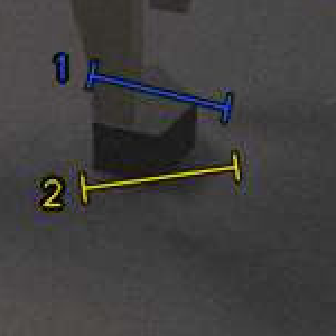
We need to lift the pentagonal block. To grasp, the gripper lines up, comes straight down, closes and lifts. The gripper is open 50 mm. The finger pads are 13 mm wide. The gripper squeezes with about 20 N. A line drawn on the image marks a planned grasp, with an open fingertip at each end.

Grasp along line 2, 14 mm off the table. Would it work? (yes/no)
no
